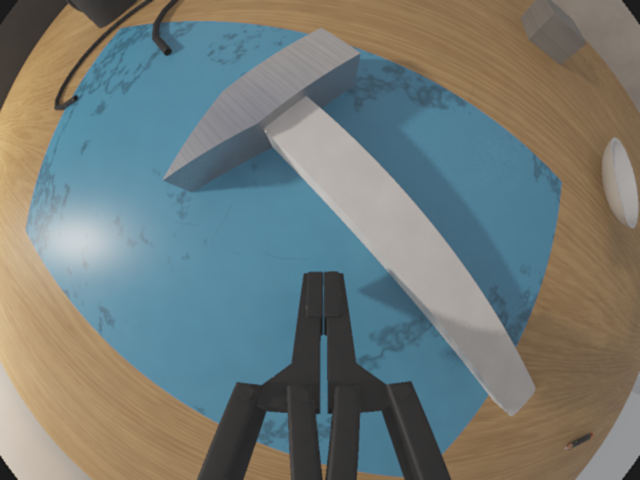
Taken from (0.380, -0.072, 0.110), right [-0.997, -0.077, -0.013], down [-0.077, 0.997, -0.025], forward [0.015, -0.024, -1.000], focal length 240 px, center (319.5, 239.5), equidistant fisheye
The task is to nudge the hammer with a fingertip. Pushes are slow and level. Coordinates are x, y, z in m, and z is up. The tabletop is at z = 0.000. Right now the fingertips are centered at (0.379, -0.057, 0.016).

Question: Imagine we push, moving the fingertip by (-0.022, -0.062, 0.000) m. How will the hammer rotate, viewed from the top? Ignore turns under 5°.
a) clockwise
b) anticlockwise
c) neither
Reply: b
